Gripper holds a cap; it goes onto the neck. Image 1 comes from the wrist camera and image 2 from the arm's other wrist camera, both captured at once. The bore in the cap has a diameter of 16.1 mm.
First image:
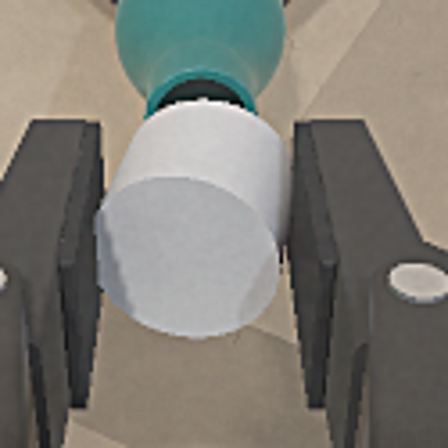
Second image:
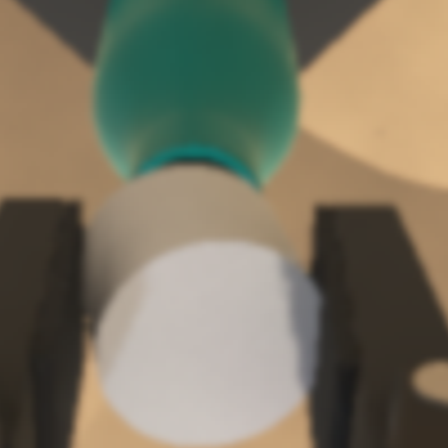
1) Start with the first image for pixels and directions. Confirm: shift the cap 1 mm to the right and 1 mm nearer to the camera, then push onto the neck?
Not yet. That move goes the wrong way. Swing the cap's rear end 10° to the right, pivoting on its leading end. Shift the cap 1 mm to the left and 1 mm nearer to the camera. Then guide it straight on.
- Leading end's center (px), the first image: [210, 177]
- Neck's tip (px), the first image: [200, 121]
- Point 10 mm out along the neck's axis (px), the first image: [201, 160]
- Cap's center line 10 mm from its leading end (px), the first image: [194, 225]
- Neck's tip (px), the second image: [194, 207]
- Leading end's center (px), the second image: [181, 261]
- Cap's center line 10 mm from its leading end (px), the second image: [199, 311]
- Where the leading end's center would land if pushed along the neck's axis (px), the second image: [184, 202]
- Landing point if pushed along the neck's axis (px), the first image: [209, 126]
